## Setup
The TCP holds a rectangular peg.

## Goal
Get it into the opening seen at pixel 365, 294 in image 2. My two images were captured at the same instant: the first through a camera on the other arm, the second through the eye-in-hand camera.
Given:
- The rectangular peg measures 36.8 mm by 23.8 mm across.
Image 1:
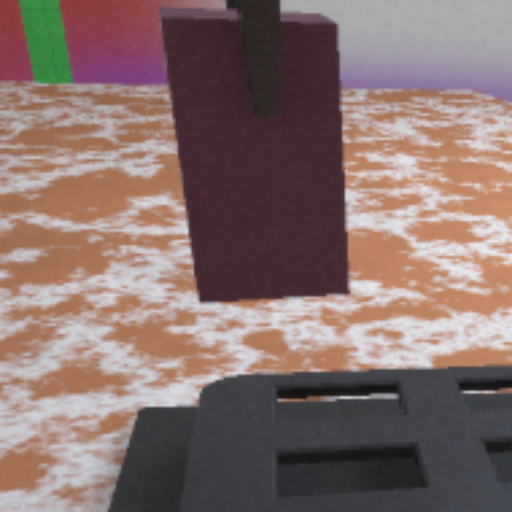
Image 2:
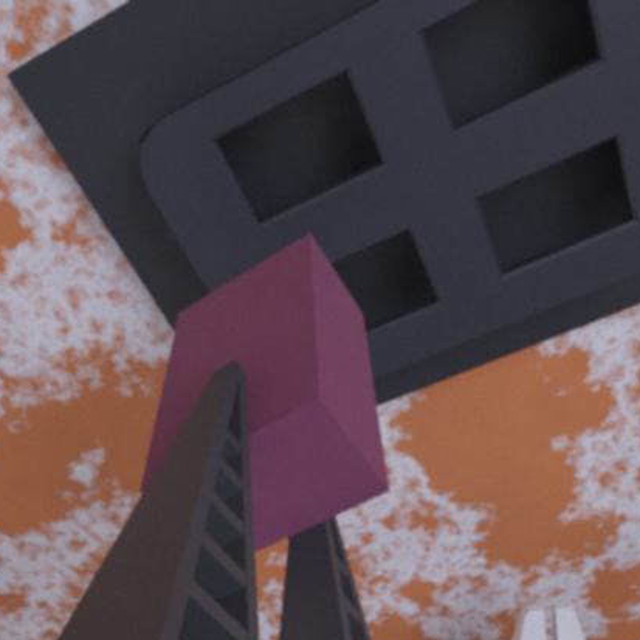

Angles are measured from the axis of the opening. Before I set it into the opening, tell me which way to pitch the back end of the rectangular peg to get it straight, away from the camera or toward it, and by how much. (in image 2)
Toward the camera by 2°

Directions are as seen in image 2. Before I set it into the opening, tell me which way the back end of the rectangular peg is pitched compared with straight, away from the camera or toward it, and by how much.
Away from the camera by 2°

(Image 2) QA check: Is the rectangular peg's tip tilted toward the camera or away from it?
The tip is tilted 2° toward the camera.

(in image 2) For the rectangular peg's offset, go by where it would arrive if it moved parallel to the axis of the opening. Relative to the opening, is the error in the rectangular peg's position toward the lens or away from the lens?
Toward the lens

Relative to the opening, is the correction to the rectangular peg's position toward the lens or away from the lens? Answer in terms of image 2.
Away from the lens

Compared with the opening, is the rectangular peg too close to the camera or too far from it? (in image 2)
Too close

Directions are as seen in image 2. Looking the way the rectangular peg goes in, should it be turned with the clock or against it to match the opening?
With it

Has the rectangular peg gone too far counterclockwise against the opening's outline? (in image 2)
Yes

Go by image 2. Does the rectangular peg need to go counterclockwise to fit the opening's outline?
No

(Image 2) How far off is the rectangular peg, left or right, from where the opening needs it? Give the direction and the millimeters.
25.1 mm left

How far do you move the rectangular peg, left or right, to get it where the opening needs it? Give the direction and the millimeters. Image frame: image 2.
25.1 mm right

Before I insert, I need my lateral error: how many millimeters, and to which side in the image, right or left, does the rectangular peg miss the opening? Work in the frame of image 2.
25.1 mm, left
